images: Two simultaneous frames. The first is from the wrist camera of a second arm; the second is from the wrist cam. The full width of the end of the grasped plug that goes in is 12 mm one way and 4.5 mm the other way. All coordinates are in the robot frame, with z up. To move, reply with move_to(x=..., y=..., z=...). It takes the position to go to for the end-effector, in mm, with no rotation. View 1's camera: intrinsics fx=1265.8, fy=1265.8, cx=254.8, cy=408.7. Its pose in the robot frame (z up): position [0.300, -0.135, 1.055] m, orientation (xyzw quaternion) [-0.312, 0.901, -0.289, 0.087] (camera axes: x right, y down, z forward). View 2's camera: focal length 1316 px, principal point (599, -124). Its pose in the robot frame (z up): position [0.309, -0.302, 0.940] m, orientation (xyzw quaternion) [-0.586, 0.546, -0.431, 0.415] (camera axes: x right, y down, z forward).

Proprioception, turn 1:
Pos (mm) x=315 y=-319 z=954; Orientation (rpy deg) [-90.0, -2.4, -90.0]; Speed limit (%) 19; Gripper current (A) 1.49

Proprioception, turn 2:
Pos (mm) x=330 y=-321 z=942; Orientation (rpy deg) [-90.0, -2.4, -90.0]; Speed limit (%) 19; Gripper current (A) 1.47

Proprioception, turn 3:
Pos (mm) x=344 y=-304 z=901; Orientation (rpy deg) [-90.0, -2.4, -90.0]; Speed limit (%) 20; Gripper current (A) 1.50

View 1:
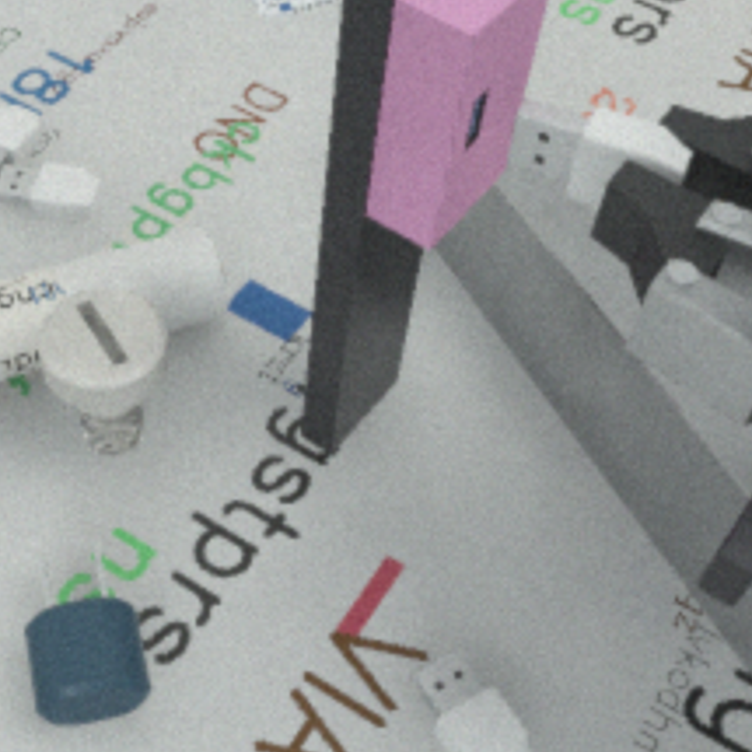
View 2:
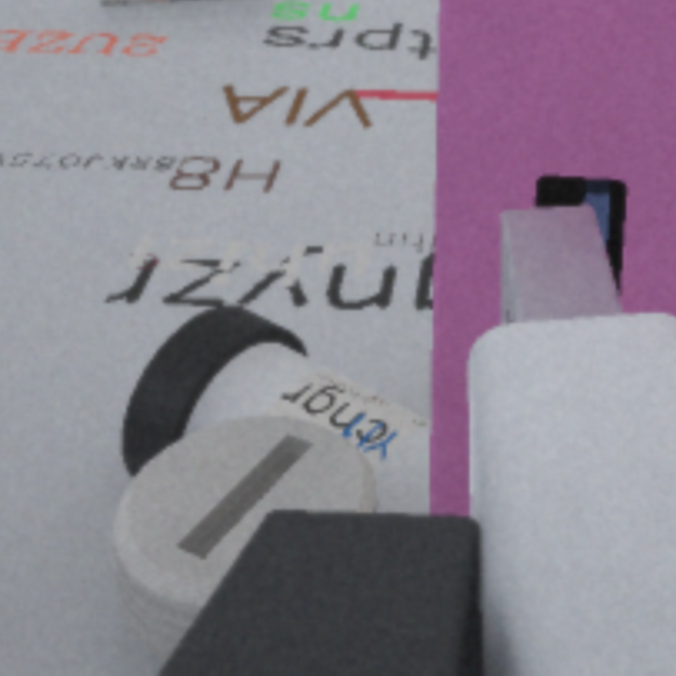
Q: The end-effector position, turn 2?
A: x=330 y=-321 z=942
